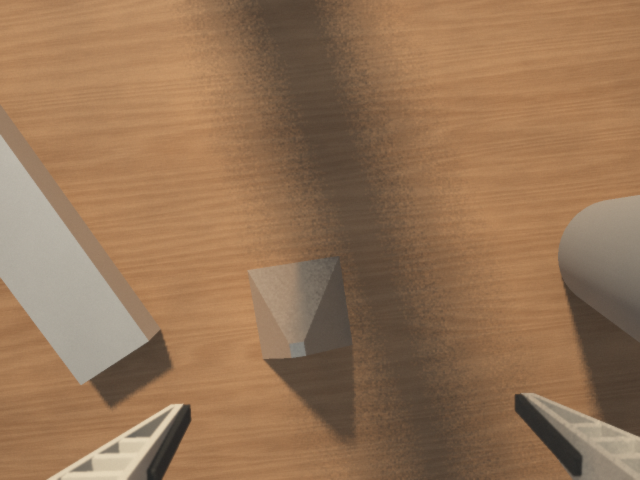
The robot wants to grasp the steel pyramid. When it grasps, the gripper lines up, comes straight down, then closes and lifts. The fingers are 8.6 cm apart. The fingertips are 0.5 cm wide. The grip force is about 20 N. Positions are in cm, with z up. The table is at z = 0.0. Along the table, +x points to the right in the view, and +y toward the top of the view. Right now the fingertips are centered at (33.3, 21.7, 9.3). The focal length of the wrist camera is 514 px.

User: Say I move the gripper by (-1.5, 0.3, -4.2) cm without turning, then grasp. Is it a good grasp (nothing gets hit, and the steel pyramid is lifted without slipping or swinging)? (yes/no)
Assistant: yes

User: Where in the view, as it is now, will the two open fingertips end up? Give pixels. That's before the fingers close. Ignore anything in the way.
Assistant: (174, 348) and (422, 340)

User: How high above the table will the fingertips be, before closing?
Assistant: 5.0 cm

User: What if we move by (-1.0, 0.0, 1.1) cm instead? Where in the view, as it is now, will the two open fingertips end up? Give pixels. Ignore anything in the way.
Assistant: (139, 432) and (490, 420)

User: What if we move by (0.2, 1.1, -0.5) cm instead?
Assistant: (200, 366) and (513, 356)

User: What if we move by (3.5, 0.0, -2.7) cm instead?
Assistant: (322, 372) and (589, 364)
